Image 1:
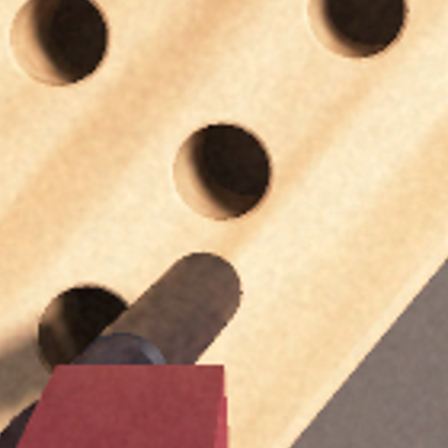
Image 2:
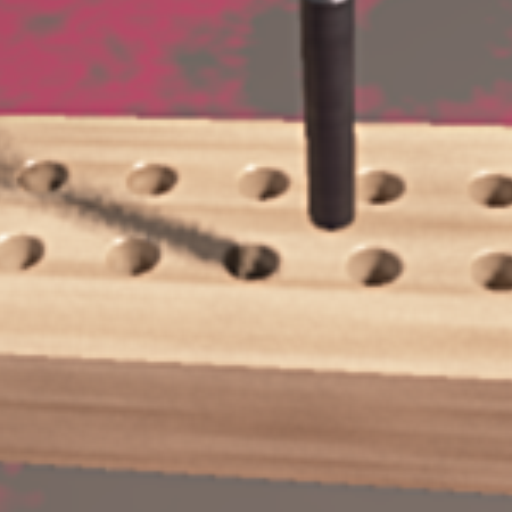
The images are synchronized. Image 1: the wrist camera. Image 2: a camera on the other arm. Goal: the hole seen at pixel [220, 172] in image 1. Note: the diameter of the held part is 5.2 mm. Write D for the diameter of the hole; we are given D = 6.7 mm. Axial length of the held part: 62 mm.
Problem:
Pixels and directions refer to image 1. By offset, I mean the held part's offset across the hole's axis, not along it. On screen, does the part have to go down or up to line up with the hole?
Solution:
Up
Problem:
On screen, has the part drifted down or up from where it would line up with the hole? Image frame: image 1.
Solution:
Down
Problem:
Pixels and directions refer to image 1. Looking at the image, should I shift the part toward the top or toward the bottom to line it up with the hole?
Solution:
Shift it toward the top of the image.
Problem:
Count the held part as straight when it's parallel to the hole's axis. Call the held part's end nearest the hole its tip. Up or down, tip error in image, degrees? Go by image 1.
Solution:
Up 2°
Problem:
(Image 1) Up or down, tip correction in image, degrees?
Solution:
Down 2°
